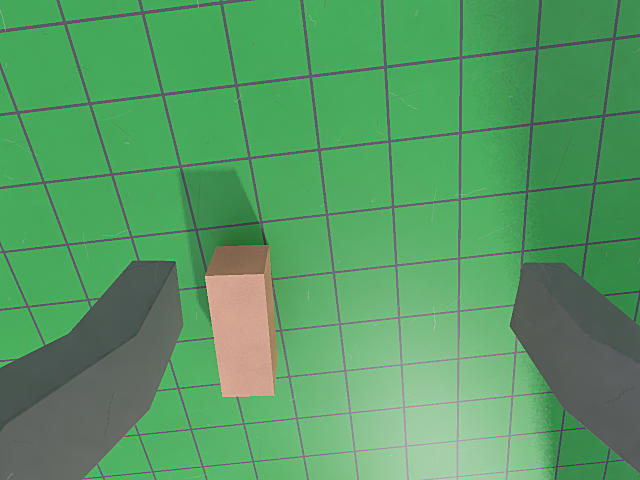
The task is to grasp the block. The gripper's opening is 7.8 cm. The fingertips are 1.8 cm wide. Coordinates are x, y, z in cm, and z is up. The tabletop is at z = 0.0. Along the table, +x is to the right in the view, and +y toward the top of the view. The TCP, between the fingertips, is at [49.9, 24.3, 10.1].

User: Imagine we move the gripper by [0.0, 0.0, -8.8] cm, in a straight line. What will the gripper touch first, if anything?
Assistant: Nothing
